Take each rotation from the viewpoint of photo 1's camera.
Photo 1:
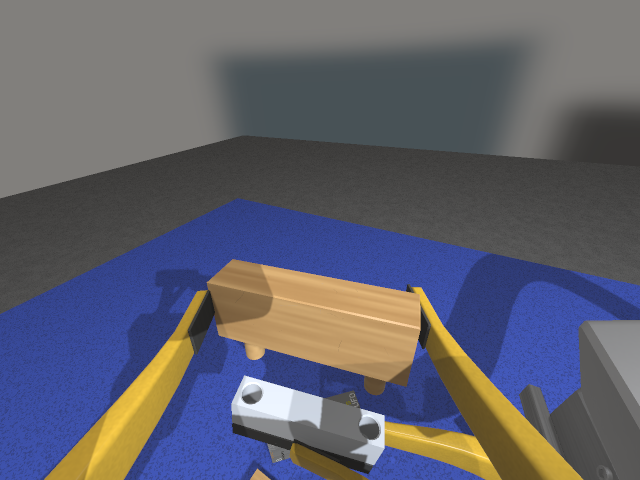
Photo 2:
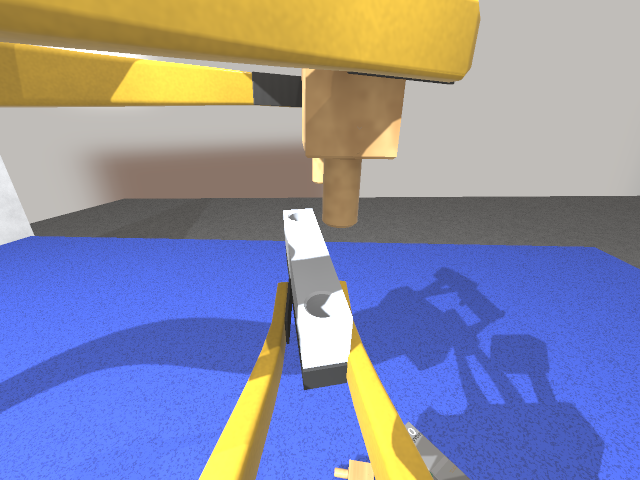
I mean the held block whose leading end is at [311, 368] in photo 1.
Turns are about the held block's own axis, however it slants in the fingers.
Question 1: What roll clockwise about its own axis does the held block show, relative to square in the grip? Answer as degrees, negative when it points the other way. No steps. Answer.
19
